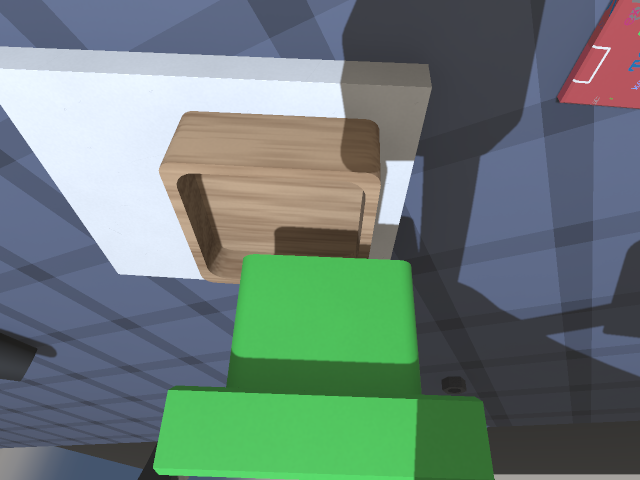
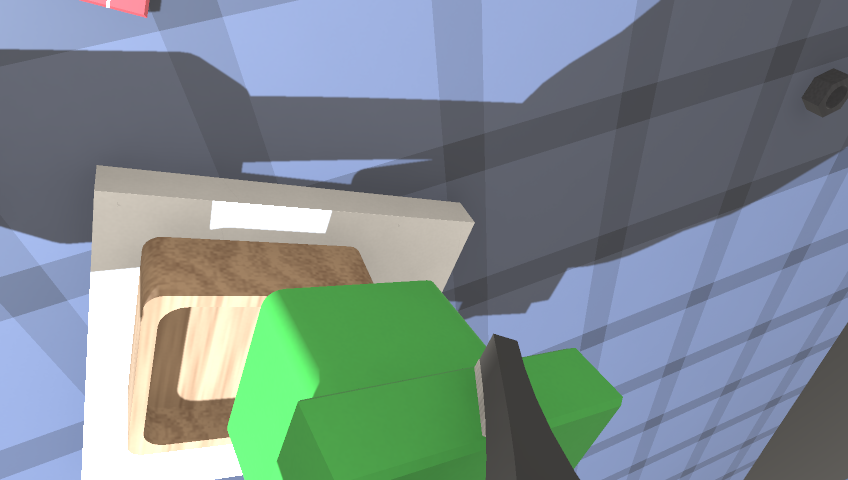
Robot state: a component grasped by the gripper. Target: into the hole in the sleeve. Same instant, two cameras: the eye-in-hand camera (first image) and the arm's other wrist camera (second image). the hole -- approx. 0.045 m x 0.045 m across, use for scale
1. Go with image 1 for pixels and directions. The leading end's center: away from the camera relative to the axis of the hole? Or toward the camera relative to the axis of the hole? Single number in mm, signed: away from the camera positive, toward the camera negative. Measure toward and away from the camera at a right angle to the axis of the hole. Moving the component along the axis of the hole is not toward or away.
13
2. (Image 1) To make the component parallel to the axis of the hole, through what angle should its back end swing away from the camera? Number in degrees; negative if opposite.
-8
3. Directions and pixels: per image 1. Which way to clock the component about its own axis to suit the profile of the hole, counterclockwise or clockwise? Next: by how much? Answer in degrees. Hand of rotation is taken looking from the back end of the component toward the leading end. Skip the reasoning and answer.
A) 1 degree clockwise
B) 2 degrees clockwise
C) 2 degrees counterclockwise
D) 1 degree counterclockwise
C
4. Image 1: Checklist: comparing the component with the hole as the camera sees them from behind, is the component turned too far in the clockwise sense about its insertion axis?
Yes
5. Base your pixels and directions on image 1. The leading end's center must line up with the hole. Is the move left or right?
Left
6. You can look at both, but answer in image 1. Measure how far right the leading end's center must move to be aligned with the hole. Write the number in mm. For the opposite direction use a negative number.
-15
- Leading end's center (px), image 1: [324, 289]
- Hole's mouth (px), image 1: [276, 237]
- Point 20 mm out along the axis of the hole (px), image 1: [265, 303]
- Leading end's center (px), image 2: [334, 356]
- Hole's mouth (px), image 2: [256, 377]
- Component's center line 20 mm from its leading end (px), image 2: [373, 426]
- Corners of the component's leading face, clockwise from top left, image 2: [265, 289], [439, 279], [383, 403], [224, 437]
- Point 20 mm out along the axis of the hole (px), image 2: [270, 451]
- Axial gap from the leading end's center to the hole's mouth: 7 mm
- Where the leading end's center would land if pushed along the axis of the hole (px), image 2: [327, 334]
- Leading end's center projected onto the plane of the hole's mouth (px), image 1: [325, 269]
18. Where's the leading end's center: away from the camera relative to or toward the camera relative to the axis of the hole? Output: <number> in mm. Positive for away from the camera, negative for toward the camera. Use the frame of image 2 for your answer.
-7
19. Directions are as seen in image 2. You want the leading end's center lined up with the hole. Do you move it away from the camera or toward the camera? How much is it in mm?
Away, 7 mm
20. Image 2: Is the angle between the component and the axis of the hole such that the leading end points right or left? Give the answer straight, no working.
Left
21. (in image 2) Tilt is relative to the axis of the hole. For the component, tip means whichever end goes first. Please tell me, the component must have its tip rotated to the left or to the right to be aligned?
To the right.
